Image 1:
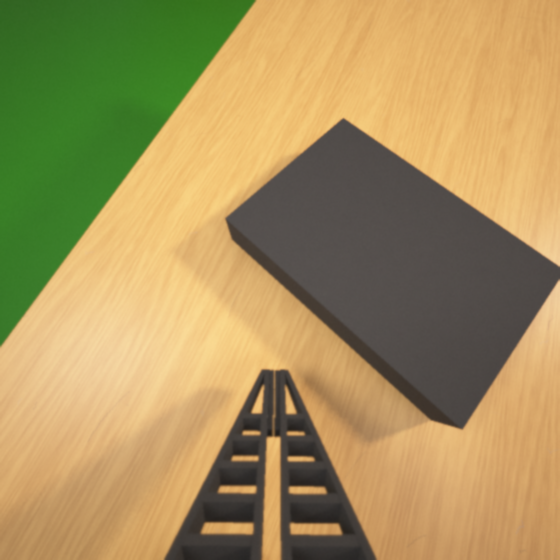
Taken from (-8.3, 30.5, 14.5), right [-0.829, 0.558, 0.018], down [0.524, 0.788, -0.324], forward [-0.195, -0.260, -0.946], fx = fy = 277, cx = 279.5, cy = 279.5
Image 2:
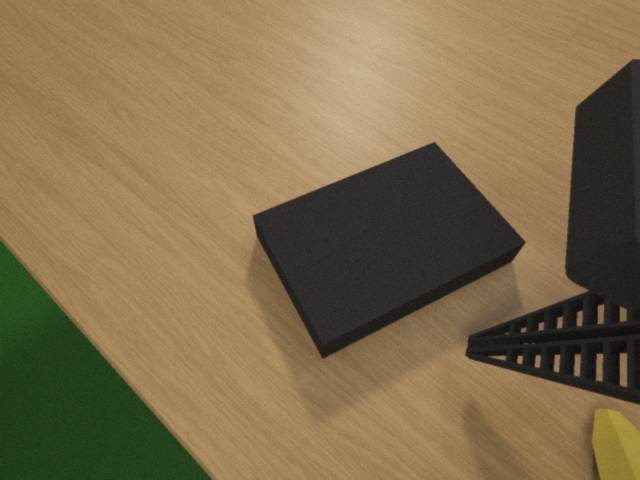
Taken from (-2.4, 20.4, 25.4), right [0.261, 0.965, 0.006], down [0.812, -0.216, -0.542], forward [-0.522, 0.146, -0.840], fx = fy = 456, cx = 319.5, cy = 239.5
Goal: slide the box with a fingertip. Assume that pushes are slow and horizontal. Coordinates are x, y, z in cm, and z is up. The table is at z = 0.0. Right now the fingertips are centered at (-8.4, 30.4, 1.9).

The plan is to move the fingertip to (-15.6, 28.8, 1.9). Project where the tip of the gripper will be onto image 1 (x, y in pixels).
(377, 259)

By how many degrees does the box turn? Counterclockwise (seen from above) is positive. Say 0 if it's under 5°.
0

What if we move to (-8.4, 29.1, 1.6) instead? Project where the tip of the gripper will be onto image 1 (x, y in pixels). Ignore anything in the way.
(258, 346)

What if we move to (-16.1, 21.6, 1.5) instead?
(302, 163)
